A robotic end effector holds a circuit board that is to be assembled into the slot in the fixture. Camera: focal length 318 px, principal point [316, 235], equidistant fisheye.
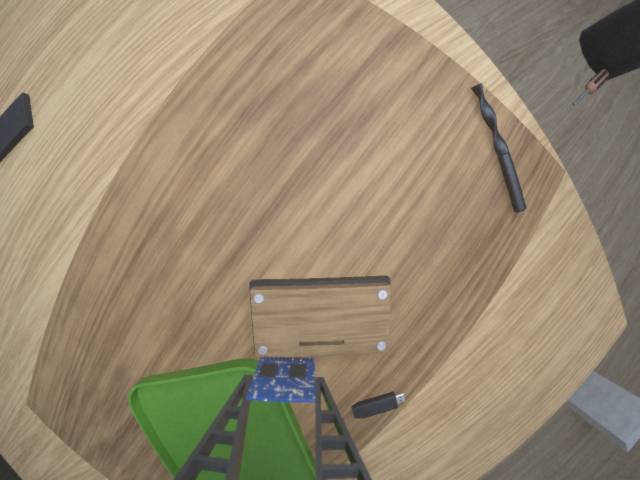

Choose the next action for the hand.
Turn the circuit board 2° counterclockwise, as seen from its rear end. Move the circuit board 19.7 mm right and 9.7 mm to the far side. Then slide it straight in.

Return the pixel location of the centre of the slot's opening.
[321, 343]

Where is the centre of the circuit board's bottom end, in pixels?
[287, 358]

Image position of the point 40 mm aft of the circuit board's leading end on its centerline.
[280, 399]

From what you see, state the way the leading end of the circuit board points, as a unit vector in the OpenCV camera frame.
[-0.01, -0.06, 1.00]

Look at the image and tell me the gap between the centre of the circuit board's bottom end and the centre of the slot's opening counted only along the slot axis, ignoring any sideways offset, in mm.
44.9 mm

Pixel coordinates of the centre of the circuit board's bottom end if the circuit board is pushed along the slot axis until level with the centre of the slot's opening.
[292, 329]

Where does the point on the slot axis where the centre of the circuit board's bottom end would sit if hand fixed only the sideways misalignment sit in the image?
[324, 375]

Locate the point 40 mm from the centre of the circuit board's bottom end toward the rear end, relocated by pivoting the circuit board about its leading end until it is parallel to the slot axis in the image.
[280, 399]
